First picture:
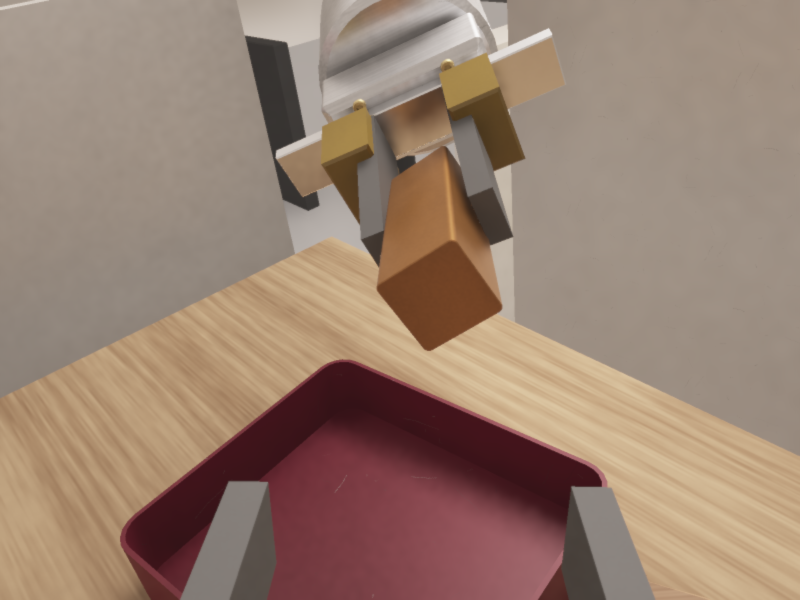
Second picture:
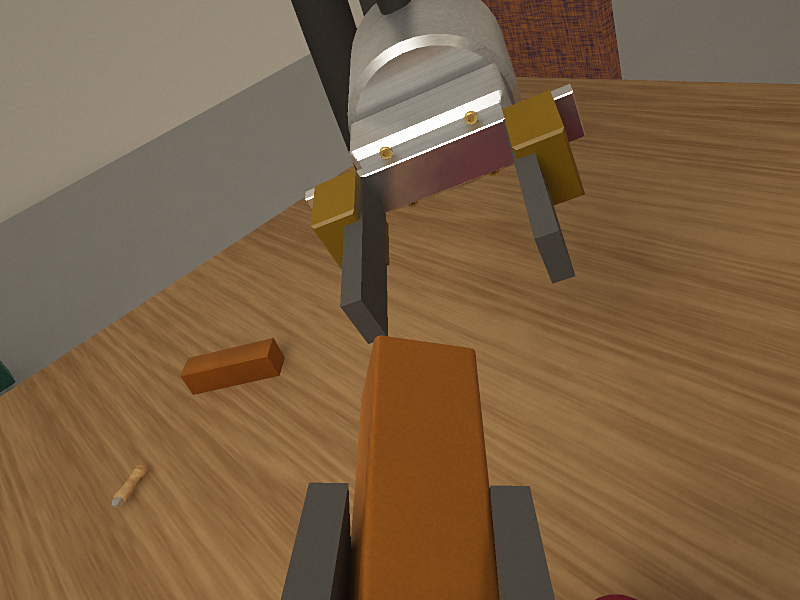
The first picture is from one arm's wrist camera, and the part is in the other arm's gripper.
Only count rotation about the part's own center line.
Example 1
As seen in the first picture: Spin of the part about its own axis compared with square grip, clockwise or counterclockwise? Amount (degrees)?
counterclockwise, 11.0°

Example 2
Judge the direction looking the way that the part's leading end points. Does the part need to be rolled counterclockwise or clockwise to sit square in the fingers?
counterclockwise

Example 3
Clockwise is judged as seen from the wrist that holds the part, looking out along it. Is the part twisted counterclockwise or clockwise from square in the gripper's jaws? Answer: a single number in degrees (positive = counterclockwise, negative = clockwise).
-11.0
